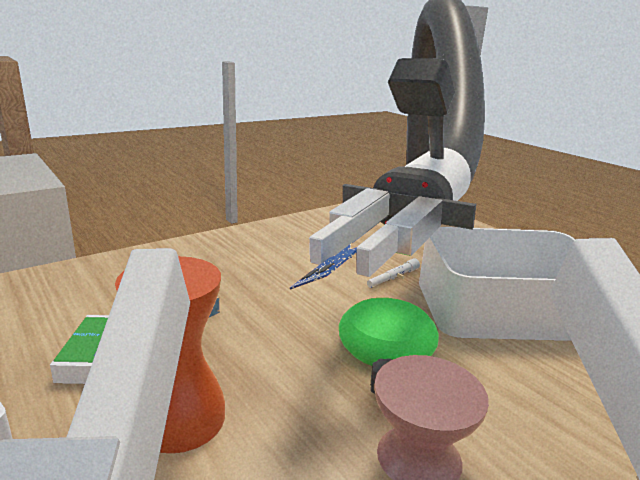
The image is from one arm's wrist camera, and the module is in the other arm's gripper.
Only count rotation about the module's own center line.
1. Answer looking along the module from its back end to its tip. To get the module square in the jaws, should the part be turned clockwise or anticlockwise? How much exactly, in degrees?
31 deg anticlockwise
